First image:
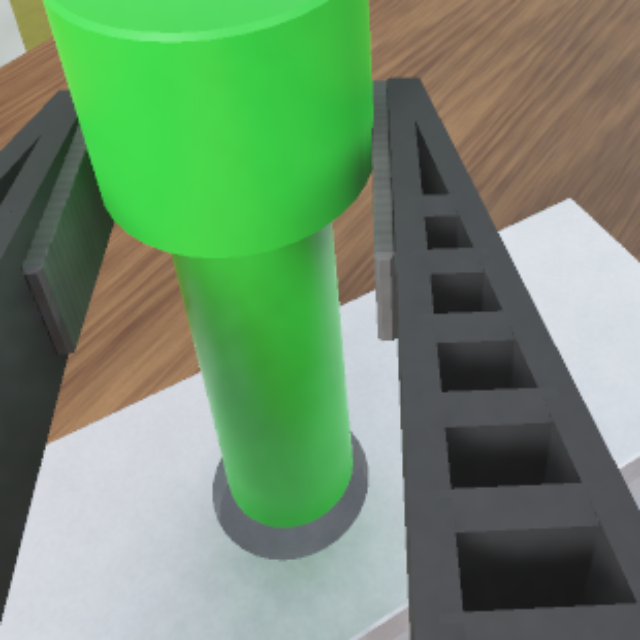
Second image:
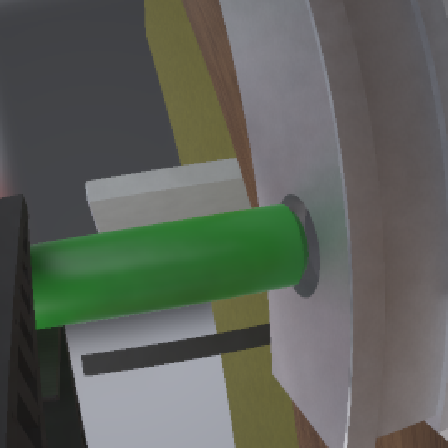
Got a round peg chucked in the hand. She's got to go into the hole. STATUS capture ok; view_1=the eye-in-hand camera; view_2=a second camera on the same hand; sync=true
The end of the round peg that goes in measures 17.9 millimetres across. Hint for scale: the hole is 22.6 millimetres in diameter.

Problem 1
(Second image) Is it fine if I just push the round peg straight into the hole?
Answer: Yes. It's lined up and straight, so slide it straight in.
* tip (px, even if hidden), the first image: (292, 472)
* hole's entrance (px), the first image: (291, 479)
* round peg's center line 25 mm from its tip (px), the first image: (274, 369)
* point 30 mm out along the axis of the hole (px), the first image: (269, 352)
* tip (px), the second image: (294, 243)
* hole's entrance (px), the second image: (297, 246)
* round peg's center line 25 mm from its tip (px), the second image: (184, 262)
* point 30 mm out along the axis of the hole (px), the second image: (162, 269)
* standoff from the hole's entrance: 0.2 mm
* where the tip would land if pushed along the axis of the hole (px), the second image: (295, 243)
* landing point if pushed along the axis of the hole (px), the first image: (292, 473)
